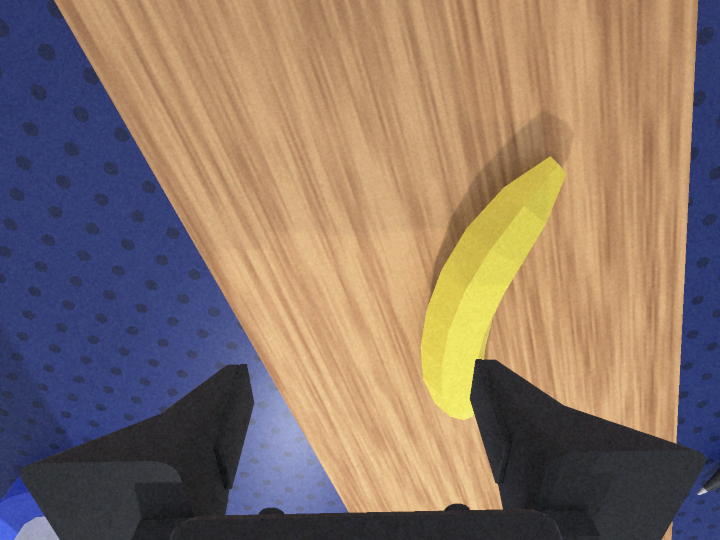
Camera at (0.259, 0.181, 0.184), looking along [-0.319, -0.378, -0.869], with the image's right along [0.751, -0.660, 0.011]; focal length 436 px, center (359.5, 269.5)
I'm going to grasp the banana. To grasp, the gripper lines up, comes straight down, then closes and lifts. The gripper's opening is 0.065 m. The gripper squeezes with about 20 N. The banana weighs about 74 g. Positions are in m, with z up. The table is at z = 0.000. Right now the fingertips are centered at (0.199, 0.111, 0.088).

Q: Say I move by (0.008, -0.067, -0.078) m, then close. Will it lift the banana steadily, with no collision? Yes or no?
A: Yes

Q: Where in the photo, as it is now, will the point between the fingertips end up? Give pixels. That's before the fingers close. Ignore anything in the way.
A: (459, 335)

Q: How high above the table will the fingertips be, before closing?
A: 0.011 m

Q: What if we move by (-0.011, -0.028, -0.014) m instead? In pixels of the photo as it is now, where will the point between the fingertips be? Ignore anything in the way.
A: (390, 412)

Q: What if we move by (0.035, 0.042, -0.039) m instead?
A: (355, 161)

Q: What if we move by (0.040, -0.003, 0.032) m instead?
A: (522, 404)

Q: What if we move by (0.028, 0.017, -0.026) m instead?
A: (392, 246)

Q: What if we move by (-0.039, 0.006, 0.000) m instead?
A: (256, 429)

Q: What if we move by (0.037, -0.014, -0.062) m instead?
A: (450, 244)

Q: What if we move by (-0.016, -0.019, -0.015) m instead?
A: (361, 404)

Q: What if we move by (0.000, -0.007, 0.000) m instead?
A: (376, 393)
